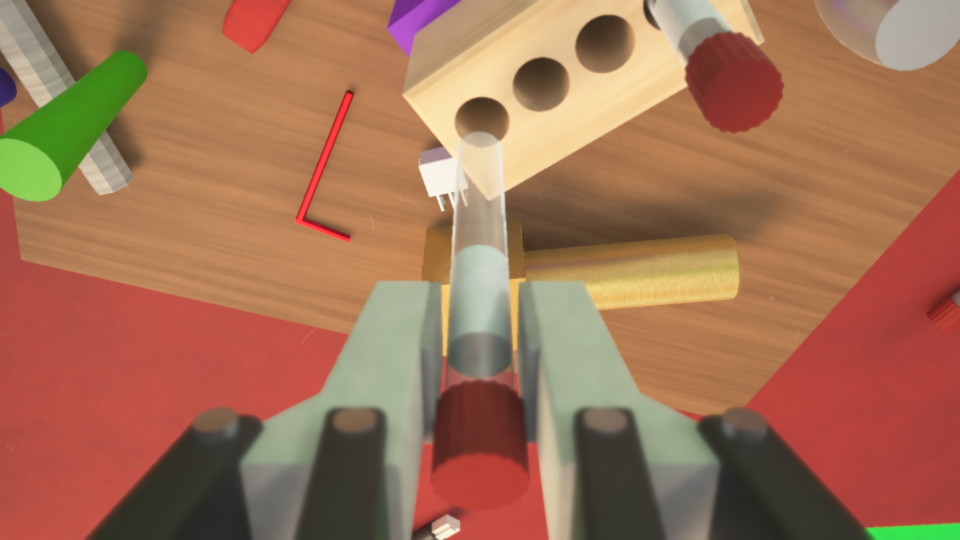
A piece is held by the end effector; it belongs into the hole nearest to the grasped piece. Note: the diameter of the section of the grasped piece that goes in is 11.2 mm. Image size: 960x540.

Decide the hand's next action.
It's lined up and straight, so push it straight in.
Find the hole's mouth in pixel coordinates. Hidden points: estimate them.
(482, 122)
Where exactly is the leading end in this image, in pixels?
(479, 149)
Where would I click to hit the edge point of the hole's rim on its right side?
(509, 122)
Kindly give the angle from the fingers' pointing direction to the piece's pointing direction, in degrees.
17
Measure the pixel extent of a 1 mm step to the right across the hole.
3.8
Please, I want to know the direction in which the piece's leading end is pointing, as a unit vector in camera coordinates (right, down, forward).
[0.00, -0.63, 0.78]
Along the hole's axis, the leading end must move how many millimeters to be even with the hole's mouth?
13.6 mm
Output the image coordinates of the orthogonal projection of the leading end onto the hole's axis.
(482, 147)
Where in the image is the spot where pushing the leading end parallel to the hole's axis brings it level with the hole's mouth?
(479, 124)
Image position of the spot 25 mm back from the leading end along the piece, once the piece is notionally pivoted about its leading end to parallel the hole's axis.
(479, 205)
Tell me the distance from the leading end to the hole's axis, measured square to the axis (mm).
1.0
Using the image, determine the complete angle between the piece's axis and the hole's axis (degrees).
0
